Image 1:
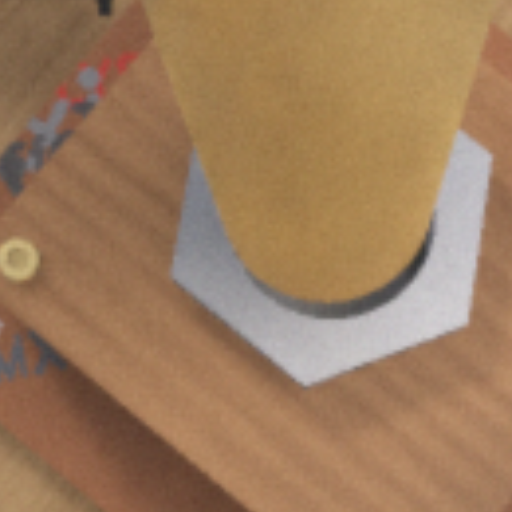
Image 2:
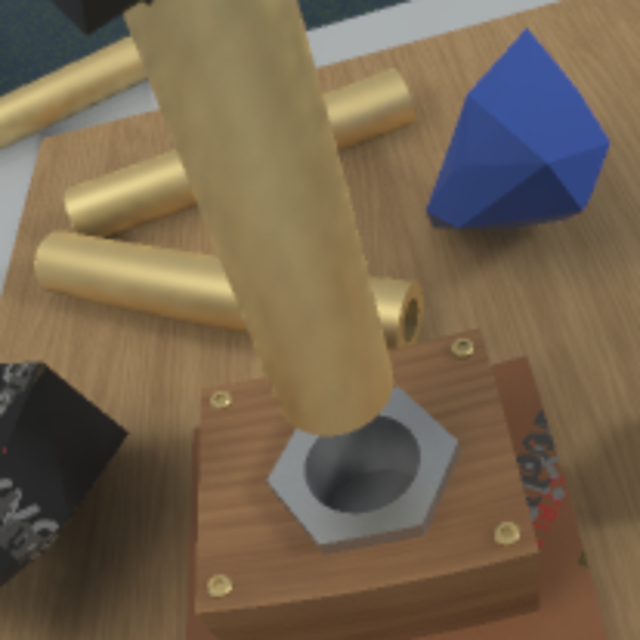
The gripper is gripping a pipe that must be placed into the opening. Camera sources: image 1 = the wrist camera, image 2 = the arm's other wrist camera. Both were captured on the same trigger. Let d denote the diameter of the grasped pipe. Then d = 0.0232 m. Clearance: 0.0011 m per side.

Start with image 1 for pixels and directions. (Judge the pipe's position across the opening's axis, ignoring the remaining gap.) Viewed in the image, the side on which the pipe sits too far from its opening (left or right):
Left

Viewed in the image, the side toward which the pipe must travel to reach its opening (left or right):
Right

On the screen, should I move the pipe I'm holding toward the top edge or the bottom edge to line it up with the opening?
top

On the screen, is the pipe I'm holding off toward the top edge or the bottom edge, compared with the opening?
bottom

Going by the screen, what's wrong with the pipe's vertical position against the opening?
It's low
